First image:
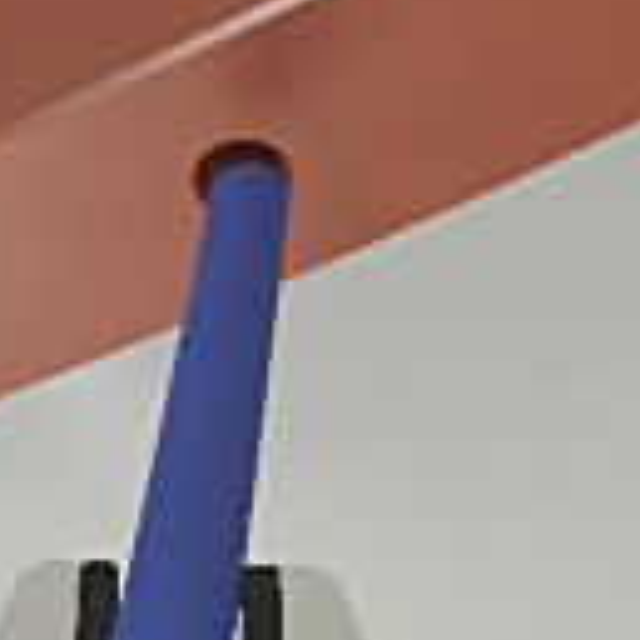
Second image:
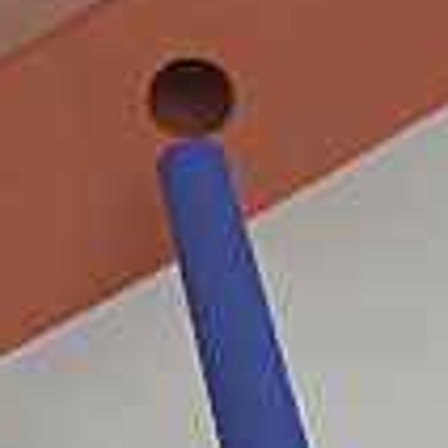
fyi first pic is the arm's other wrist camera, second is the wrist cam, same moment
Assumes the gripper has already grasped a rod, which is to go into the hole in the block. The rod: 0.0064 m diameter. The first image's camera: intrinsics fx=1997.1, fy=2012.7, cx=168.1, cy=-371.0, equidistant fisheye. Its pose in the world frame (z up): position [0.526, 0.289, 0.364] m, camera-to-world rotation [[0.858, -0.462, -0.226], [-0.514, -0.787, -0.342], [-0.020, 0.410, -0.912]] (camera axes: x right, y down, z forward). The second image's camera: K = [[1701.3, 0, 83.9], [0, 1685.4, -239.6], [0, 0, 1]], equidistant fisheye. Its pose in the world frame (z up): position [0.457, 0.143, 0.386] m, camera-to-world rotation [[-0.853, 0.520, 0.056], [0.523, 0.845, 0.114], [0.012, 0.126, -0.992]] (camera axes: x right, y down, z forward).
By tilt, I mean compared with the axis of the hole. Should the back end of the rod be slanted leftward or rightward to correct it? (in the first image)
It should be slanted rightward.

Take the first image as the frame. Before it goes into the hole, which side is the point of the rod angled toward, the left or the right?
It's angled toward the right.

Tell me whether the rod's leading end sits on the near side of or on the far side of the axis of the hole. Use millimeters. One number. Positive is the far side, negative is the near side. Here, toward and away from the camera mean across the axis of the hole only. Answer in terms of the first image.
-4

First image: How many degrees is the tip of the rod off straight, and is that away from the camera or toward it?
16.9°, away from the camera

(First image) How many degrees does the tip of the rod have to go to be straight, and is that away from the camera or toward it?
16.9°, toward the camera

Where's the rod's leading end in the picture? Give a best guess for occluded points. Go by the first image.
(250, 200)

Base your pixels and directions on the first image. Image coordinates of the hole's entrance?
(243, 179)

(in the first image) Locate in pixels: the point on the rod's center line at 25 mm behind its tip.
(225, 345)

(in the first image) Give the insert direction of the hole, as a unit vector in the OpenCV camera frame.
[0.02, -0.41, 0.91]

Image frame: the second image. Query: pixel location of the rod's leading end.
(191, 165)

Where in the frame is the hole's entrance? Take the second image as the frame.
(190, 100)

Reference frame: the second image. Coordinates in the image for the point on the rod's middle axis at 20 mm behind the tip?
(228, 310)

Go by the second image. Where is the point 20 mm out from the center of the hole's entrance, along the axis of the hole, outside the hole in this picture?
(207, 176)

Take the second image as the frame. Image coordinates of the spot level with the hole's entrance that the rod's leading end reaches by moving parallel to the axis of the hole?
(186, 138)

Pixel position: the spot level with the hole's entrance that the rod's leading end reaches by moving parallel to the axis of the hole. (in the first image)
(249, 143)
